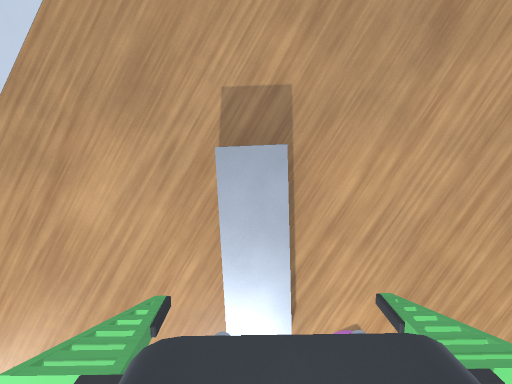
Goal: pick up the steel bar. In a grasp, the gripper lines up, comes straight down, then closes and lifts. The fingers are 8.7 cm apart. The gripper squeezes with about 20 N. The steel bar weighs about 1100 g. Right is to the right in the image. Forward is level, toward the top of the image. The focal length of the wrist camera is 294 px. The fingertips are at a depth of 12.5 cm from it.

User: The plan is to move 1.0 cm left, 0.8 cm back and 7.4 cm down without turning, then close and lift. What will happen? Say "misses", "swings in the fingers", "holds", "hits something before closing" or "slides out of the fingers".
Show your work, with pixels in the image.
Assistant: Open fingertips: (185, 253) and (313, 252)
Their height above the table: 1.0 cm
Way in: clear.
The fingers overlap it by 1.2 cm from their tips.
Width at the pads: 4.3 cm
Once gripped, the pads press on it head-on.
Weight: about 1100 g
Center of mass: (255, 256), 0.2 cm horizontally from the middle of where it's gripped
The pads can hold that.
Answer: holds

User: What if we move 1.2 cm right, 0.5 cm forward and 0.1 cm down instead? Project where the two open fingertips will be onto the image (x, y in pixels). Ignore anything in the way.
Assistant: (200, 288) and (403, 286)

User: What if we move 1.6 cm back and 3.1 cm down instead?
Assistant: (188, 297) and (349, 295)
